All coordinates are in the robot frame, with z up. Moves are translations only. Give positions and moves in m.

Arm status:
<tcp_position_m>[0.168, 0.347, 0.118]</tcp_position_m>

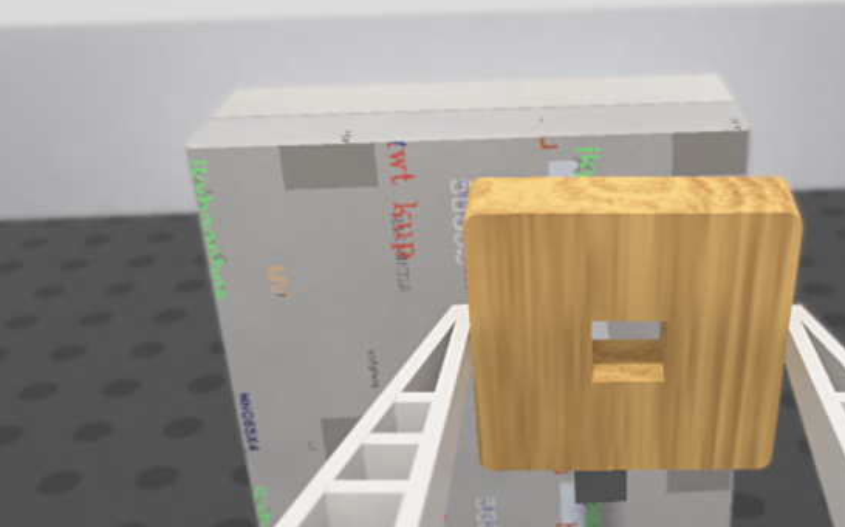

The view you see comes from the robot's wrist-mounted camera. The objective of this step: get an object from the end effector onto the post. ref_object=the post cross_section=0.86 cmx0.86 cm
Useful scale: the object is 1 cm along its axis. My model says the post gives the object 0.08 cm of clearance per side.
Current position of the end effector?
[0.168, 0.347, 0.118]

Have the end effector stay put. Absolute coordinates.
[0.168, 0.347, 0.118]
